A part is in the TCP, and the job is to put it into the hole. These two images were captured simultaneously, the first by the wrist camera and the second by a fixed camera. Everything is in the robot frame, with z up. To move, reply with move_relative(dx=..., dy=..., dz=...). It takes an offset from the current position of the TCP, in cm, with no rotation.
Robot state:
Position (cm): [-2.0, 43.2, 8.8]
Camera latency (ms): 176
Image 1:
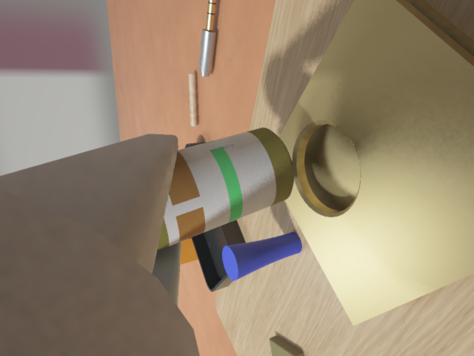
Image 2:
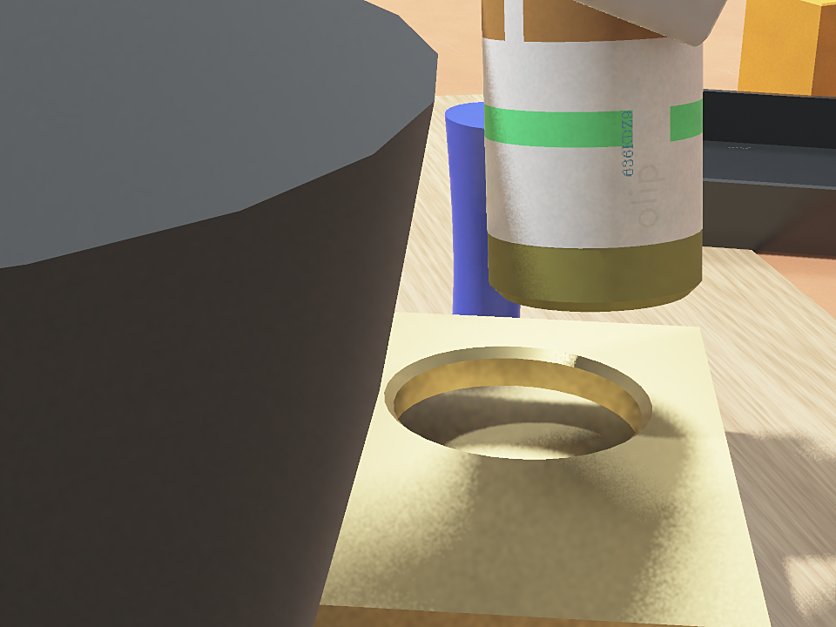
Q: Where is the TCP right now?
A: [-2.0, 43.2, 8.8]
